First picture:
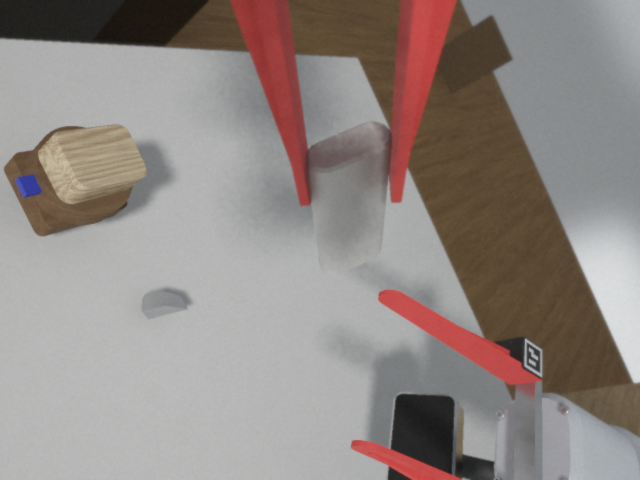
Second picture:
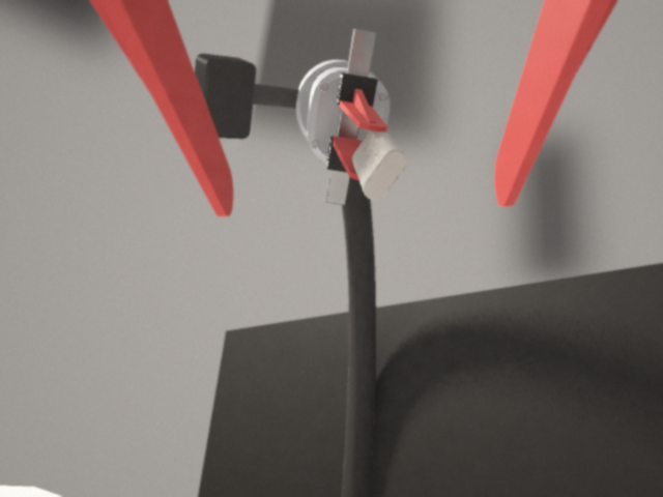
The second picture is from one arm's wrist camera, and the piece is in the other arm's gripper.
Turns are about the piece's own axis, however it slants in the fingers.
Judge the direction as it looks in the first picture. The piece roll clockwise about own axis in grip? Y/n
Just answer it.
No
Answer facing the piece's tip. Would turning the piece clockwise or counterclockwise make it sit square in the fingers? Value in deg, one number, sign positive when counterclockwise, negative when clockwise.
26
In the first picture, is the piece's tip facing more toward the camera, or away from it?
Away
